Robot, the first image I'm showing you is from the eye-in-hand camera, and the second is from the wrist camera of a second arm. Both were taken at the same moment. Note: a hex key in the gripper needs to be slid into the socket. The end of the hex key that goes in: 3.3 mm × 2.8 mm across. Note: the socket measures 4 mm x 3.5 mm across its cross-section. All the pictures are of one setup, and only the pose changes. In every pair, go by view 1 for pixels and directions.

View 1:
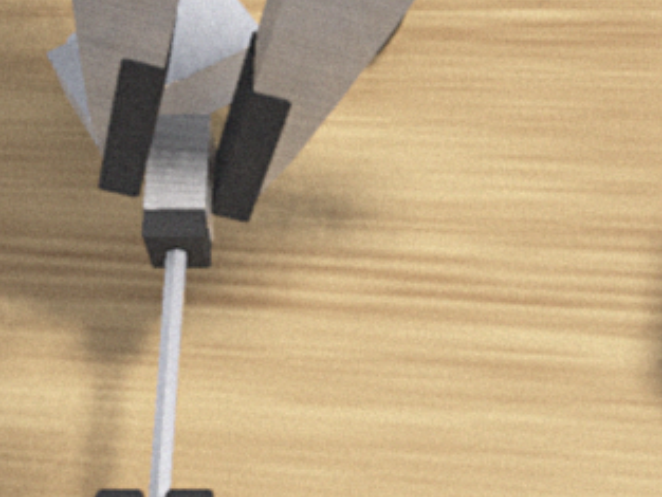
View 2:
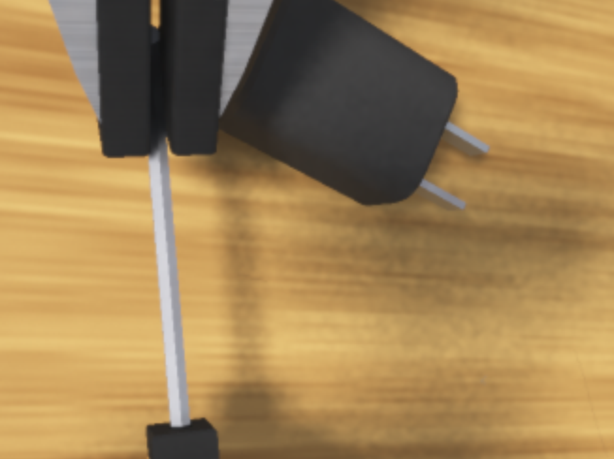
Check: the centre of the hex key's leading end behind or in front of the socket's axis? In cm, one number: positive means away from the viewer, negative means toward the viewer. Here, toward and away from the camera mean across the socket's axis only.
0.00
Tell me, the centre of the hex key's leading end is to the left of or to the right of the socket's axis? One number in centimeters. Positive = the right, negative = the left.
0.00

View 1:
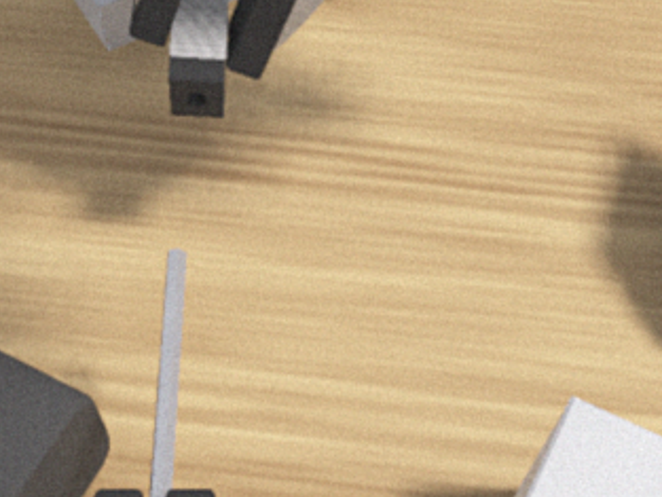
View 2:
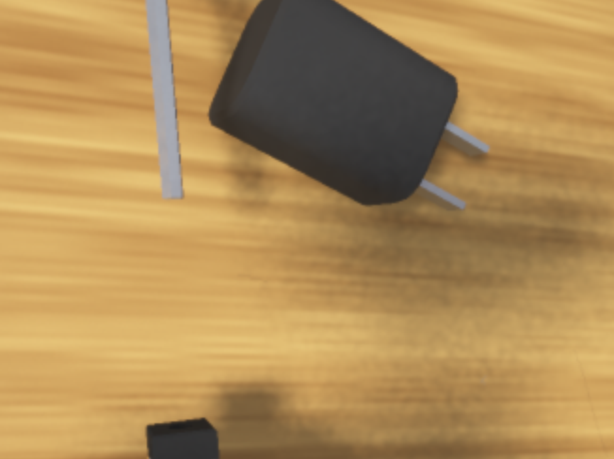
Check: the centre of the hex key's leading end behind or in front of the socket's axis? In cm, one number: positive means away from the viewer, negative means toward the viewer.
-0.35
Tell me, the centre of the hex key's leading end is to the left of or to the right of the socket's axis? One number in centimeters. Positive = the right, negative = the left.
-0.16
